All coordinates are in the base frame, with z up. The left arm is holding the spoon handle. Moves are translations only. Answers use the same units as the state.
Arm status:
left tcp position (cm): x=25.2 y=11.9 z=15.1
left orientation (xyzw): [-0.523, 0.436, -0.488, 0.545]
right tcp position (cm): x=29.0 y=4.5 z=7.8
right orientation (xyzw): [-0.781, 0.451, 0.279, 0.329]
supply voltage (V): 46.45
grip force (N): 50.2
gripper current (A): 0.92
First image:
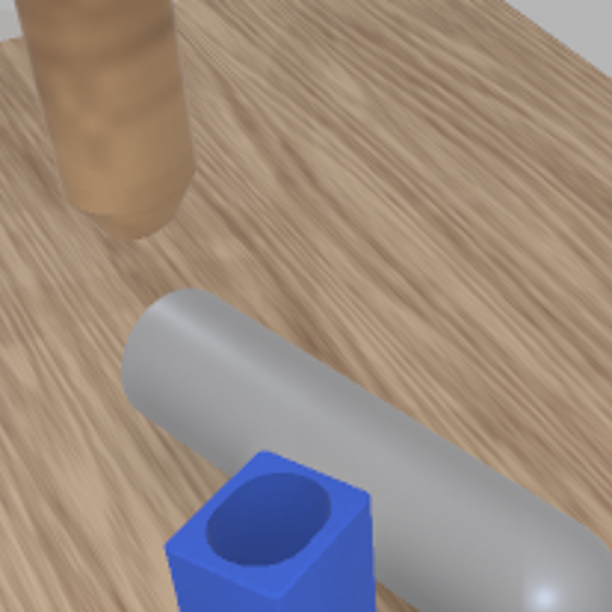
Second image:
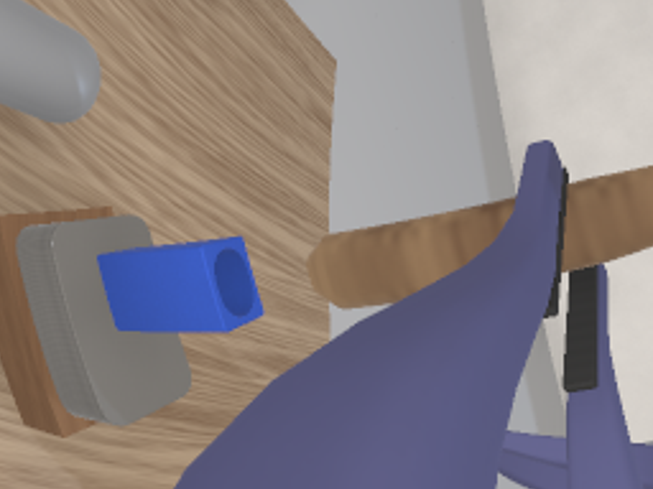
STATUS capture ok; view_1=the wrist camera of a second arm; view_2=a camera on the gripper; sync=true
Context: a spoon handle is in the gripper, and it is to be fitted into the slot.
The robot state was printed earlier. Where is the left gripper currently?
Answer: x=25.2 y=11.9 z=15.1
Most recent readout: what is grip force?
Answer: 50.2 N
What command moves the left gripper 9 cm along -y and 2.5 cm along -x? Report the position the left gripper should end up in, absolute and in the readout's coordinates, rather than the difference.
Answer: x=22.7 y=2.9 z=15.1
